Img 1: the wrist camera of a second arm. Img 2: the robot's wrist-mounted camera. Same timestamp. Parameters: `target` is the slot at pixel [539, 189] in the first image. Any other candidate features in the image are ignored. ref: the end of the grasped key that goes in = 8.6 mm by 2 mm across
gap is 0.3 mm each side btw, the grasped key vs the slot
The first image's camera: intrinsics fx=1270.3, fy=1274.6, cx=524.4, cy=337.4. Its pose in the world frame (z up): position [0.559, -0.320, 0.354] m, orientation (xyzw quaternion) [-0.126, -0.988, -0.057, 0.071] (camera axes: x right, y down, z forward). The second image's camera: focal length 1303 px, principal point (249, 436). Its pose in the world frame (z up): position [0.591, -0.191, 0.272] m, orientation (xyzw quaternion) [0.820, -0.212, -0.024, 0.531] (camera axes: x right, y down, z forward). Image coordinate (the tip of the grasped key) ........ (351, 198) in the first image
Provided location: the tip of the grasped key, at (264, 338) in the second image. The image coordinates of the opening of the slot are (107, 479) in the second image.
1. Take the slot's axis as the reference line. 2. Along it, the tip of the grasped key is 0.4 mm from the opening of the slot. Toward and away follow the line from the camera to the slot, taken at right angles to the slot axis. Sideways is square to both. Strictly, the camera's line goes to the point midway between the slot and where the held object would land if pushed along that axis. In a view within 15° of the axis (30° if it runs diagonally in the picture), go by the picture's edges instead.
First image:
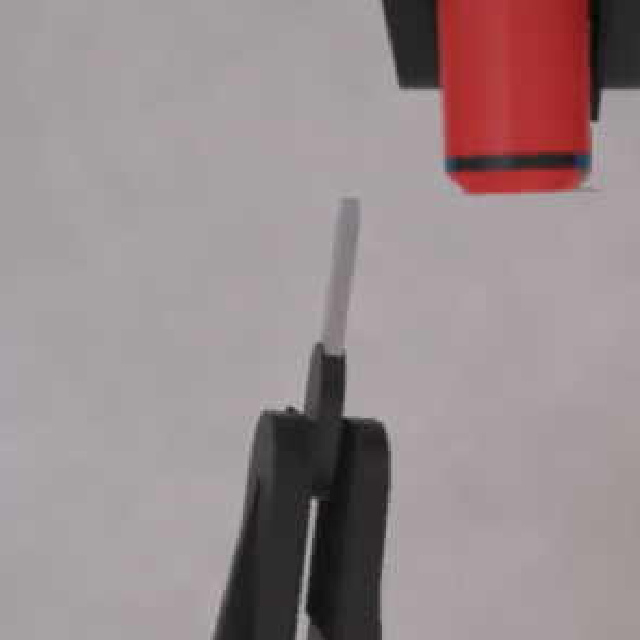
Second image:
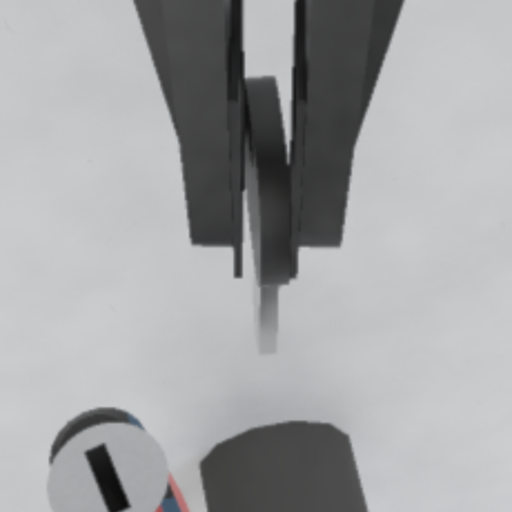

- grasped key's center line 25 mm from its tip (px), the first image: (324, 396)
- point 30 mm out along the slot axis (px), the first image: (547, 444)
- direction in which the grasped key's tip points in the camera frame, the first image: [0.15, -0.98, -0.13]
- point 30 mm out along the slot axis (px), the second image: (22, 355)
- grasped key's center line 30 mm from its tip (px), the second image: (266, 169)
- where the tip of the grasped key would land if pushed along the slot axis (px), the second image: (264, 339)
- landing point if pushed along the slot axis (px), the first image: (351, 195)
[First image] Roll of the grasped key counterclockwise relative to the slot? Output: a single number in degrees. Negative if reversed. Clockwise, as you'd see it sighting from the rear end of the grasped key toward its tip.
-17
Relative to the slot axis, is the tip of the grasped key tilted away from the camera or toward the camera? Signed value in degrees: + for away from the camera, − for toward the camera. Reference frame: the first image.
-1
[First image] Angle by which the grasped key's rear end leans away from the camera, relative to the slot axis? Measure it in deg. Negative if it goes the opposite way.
1
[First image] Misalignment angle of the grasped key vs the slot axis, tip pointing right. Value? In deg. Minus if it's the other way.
11
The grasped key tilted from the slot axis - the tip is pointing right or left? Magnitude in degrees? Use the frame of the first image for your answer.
right, 11 degrees
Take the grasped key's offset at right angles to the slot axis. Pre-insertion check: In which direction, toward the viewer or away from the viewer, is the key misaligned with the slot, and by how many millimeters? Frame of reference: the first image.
Away from the viewer, 11.0 mm
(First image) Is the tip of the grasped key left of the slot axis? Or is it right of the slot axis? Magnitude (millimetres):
left, 22.5 mm
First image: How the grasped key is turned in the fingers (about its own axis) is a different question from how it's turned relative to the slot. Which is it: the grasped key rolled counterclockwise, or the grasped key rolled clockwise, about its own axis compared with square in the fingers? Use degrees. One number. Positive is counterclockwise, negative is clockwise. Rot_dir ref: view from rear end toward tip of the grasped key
7
